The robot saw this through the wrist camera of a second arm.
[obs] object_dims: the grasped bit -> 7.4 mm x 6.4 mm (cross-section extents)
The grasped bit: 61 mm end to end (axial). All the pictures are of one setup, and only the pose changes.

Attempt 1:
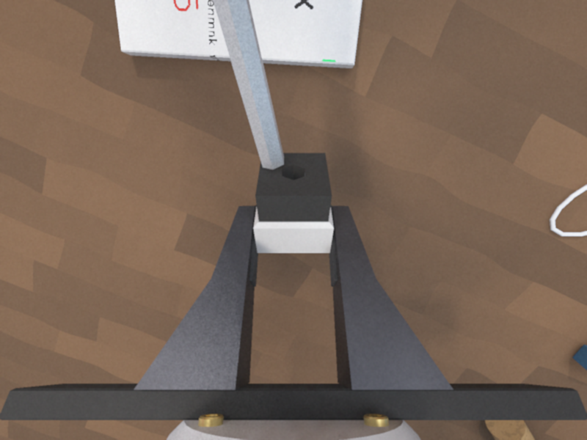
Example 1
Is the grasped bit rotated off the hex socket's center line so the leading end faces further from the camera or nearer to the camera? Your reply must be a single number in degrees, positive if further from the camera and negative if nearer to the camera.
0.1
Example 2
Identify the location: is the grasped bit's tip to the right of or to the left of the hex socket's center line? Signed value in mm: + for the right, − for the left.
-5.8
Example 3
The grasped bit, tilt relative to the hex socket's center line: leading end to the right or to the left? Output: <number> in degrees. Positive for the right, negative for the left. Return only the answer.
9.5
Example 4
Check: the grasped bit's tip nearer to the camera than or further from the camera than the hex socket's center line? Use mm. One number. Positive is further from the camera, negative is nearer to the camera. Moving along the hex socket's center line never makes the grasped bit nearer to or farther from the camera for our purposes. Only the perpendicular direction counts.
3.8
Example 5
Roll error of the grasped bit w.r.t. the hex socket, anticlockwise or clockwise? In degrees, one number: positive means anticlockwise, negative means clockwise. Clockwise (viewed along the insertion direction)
0.0

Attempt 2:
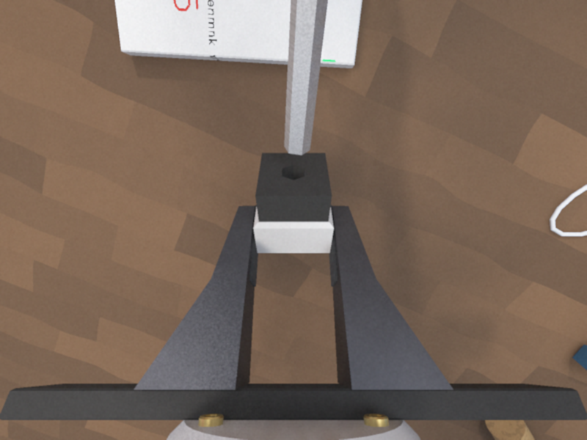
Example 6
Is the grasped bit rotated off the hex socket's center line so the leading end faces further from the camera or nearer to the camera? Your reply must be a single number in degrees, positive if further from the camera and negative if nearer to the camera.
0.0
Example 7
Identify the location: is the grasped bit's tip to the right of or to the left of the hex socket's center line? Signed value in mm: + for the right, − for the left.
0.9
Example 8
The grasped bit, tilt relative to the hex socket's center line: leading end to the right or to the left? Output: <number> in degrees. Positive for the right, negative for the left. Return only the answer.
-3.7
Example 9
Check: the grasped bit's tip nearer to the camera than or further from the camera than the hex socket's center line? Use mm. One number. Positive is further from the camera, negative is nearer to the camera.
2.1
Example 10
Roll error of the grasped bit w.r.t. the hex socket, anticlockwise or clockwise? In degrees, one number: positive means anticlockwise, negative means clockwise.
19.7

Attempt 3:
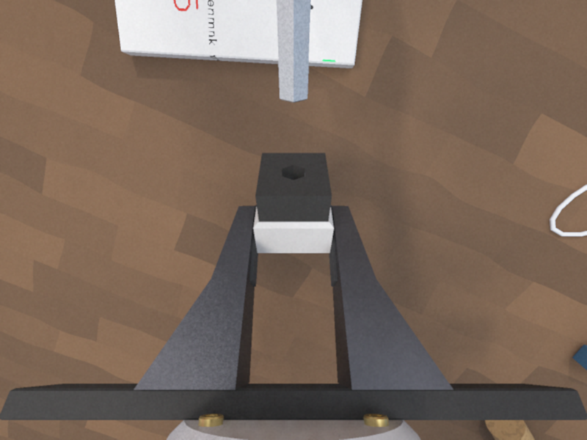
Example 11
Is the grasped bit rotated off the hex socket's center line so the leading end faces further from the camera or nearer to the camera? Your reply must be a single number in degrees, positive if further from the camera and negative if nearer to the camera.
0.0
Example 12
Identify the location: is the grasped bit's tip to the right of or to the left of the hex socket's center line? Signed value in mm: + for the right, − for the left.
0.0
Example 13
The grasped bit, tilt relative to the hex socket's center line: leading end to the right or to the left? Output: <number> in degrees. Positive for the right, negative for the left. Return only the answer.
0.0
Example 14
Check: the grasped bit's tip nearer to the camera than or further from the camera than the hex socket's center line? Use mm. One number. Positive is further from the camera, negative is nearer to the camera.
0.0
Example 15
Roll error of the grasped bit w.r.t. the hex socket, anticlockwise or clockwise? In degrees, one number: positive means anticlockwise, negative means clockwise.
0.0

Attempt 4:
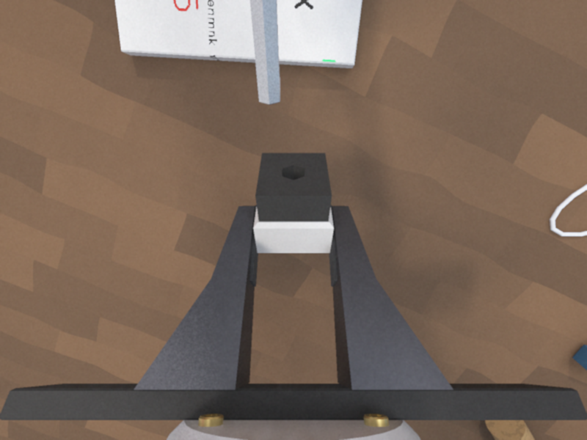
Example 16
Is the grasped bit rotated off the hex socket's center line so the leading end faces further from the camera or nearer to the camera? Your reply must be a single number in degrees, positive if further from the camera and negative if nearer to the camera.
1.1
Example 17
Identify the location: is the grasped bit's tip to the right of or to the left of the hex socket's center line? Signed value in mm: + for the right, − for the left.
-6.4
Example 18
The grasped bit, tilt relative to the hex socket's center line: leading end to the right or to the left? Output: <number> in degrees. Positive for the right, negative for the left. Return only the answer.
0.0
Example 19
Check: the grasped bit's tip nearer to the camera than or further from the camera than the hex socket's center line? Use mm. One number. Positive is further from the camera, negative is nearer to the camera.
20.4
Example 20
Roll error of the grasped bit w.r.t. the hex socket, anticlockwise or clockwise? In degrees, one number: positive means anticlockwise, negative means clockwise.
0.0

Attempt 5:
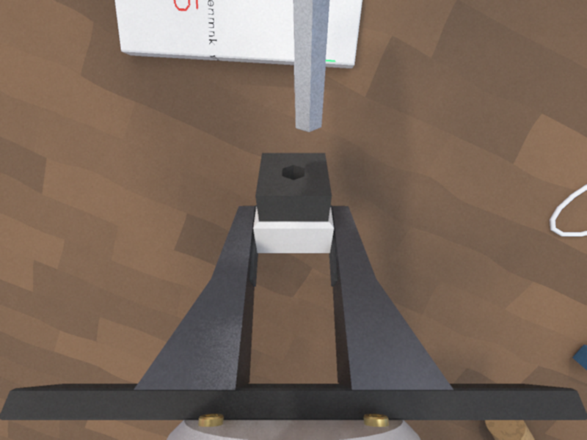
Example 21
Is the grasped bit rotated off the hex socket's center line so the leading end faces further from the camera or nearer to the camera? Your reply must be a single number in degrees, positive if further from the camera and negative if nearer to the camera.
8.2
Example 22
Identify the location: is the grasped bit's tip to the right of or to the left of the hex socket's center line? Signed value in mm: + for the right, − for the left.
3.7
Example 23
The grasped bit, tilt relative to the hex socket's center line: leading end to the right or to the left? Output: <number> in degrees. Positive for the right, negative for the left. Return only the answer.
1.1
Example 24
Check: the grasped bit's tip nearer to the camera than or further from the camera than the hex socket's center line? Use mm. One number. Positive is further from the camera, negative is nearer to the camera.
0.4
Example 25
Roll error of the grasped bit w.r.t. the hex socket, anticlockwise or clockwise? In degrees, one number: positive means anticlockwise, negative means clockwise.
1.9

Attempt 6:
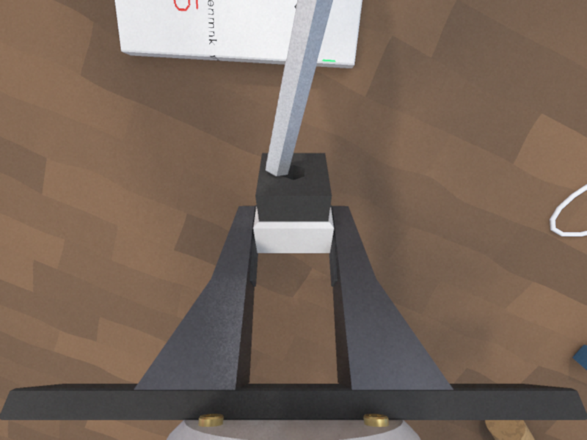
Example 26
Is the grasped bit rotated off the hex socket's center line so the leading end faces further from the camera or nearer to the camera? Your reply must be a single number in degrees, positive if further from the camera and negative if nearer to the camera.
-0.1
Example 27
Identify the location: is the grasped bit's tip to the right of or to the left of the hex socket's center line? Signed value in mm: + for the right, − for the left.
-4.9
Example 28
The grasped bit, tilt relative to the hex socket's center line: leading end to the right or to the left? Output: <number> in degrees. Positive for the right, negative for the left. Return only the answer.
-13.2
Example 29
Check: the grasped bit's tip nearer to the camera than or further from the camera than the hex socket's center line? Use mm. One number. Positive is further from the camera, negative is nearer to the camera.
0.3
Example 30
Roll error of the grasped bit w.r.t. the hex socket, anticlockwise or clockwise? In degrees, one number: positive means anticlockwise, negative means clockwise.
0.0

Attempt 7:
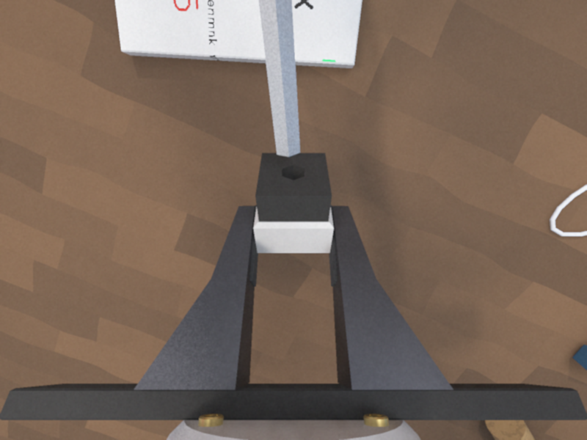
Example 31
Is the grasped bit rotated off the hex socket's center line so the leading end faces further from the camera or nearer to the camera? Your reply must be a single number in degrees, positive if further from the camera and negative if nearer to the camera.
-3.9
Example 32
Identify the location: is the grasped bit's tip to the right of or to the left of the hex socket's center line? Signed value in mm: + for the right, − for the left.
-1.4
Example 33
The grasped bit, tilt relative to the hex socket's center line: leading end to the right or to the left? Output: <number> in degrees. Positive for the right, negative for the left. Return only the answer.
3.8
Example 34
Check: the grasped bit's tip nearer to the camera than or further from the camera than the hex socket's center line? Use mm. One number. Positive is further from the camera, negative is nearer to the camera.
0.6
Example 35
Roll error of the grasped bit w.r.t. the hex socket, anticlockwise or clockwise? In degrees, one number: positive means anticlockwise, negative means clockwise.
3.7

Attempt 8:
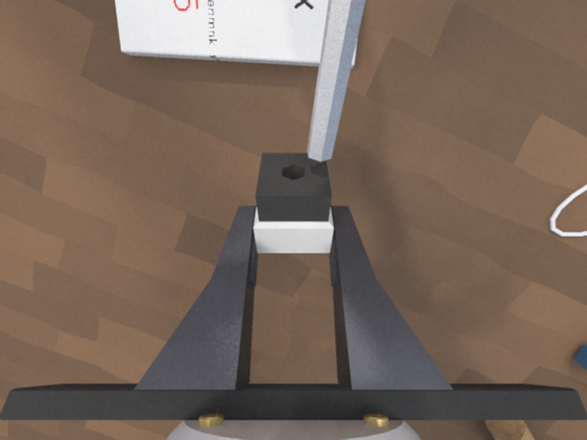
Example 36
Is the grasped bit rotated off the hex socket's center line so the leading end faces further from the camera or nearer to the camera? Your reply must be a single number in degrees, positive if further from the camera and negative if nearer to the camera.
-1.7
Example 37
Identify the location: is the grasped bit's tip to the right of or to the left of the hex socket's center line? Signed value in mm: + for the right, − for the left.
7.1
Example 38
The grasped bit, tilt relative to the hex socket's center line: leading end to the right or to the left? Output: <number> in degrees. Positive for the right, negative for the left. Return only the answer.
-5.2
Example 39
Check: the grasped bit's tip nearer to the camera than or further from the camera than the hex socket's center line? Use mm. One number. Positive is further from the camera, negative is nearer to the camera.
0.8
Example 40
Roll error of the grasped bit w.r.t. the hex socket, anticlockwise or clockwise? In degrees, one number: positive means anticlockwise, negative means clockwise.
3.4
